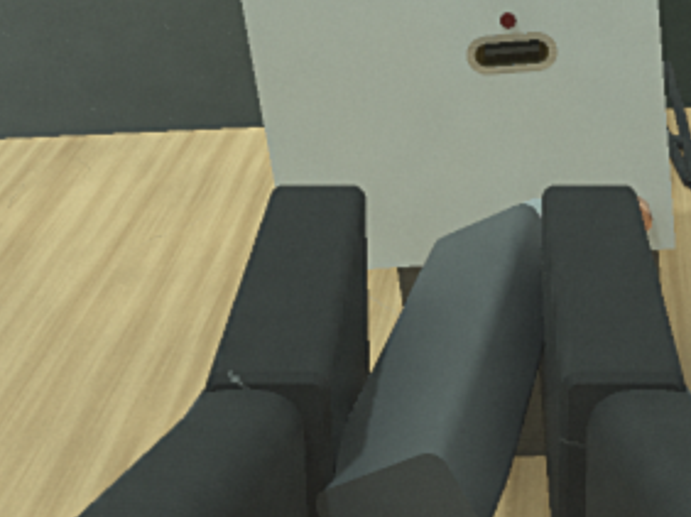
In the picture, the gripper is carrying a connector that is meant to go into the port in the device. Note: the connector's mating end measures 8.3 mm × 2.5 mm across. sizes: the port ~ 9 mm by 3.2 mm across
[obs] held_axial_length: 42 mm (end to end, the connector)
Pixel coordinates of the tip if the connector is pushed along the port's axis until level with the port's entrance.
(517, 98)

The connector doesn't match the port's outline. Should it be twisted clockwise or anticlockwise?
clockwise

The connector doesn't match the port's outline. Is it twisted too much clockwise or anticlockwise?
anticlockwise

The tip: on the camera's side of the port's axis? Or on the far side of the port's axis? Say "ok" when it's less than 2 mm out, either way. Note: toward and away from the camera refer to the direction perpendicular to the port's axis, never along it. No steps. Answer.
Far side

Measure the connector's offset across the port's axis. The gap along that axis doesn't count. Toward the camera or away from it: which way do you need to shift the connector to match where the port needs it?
Toward

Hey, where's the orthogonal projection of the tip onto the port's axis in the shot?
(507, 166)

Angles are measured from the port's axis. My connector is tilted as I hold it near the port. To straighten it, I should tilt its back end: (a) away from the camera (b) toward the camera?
a

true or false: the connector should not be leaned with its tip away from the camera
true

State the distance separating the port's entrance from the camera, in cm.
14.5 cm

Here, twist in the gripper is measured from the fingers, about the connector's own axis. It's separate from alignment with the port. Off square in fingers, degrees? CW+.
-30°

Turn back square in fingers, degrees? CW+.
+30°

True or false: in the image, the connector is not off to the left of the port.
True

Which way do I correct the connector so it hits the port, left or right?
left

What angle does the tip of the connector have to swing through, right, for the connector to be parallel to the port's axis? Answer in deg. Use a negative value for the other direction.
-10

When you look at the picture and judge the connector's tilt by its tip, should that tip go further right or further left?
The tip should go further left.

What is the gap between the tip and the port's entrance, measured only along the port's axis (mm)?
25.3 mm

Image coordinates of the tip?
(514, 218)

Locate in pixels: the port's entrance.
(511, 53)
